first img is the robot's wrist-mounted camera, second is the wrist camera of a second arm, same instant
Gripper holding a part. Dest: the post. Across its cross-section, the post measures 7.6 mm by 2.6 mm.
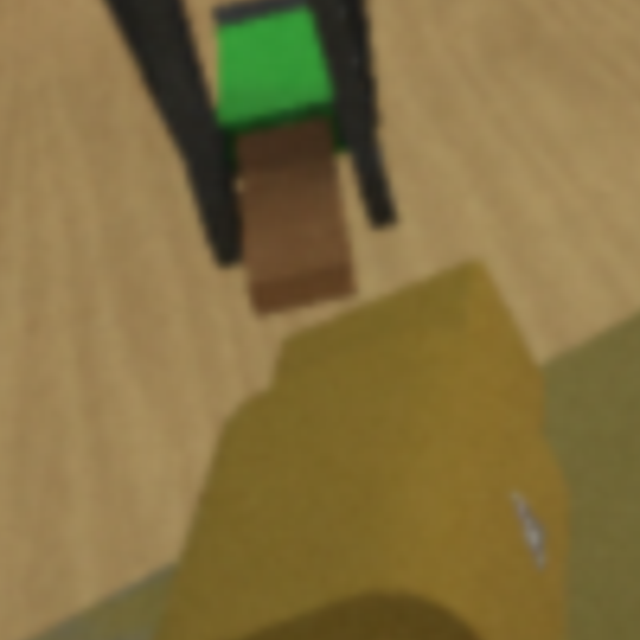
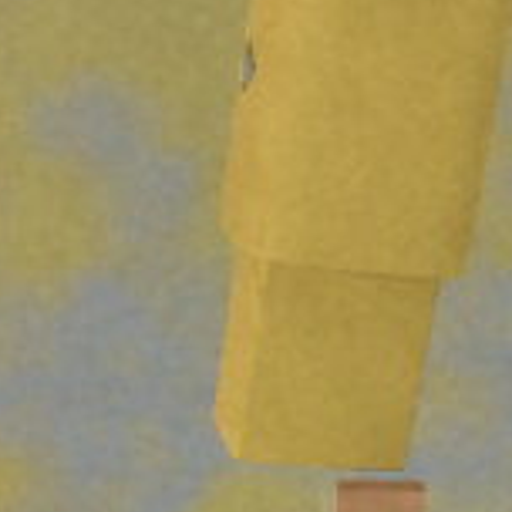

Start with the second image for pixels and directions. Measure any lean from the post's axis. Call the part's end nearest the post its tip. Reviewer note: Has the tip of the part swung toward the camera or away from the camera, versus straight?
The tip has swung 2° away from the camera.
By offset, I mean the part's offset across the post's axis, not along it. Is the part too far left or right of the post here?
left
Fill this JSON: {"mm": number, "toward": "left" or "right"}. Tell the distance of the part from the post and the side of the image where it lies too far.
{"mm": 6.6, "toward": "left"}
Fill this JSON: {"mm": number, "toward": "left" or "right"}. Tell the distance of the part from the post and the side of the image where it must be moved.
{"mm": 6.6, "toward": "right"}
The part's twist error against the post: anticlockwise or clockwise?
The twist error is anticlockwise.
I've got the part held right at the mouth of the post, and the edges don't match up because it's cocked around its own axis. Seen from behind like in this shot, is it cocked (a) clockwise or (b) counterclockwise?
b
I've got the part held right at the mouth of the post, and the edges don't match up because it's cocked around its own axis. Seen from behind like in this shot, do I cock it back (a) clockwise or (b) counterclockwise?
a
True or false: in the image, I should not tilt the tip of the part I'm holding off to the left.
True
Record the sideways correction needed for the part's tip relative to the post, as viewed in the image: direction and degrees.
Right, 9°
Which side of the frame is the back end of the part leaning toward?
Right
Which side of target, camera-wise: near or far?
Far.
